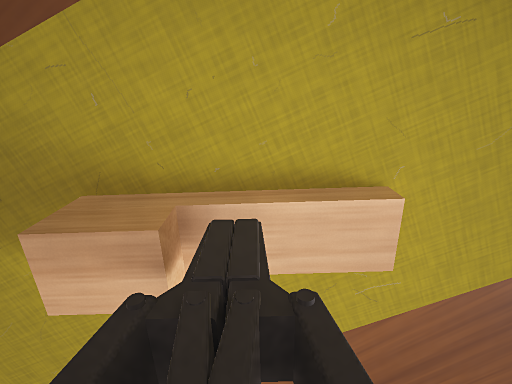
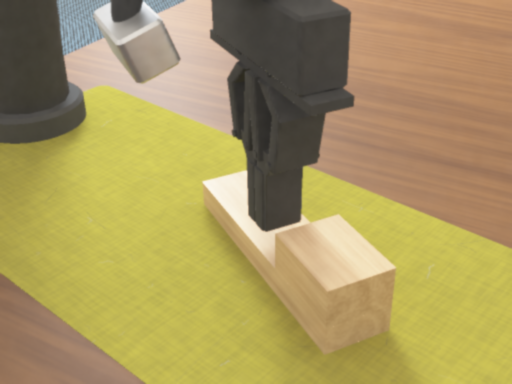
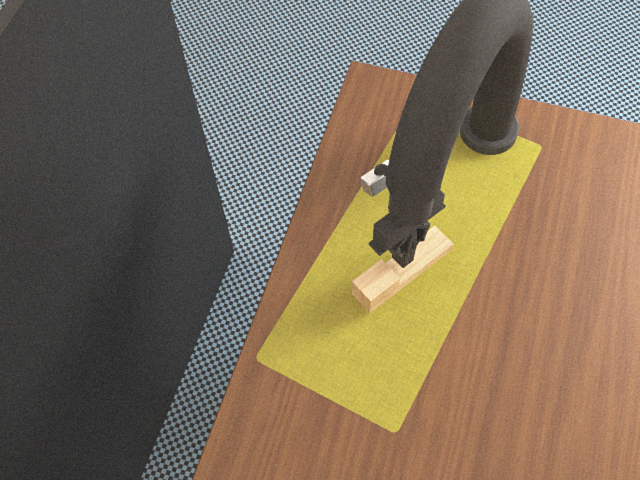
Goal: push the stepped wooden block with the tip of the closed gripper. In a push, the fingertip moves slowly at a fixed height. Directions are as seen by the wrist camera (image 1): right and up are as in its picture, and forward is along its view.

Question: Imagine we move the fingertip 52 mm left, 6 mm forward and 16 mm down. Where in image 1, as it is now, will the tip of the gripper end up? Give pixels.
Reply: (121, 278)

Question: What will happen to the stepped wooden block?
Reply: It slides along with almost no turn.

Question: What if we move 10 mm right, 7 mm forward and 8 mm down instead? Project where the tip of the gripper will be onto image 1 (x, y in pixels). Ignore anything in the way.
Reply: (260, 260)
